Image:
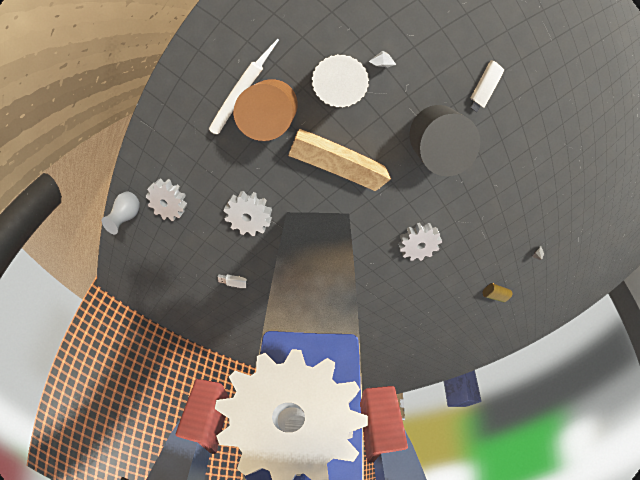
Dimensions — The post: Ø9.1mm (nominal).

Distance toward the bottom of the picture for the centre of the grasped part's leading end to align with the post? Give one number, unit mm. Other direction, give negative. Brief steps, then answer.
Leading end at (292, 420), post at (297, 426)
Gap along the axis ≈ 5.1 mm
Pushed straight on, it lands at (293, 421)
Its miss has a component of 4.8 px toward the top of the picture
Scale that way ≈ 2.55 px/mm
Offset = 4.8 / 2.55 = 1.9 mm
Answer: +1.9
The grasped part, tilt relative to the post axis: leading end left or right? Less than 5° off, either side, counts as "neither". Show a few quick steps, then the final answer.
Leading end at (292, 420)
10 mm back along its center line: (288, 417)
If it were straight, that would be at (289, 417)
The difference has a component of 0.4 px left
At about 3.28 px/mm, that's 0.4 / 3.28 = 0.1 mm
Its back end leans asin(0.1 / 10) = 1° that way, so its leading end points right
Answer: neither
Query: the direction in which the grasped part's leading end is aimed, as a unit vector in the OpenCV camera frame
[0.01, 0.74, 0.67]
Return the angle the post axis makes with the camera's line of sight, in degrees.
6°
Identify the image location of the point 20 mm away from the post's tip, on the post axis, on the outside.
(292, 422)
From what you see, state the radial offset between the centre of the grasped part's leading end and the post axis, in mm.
2.4 mm
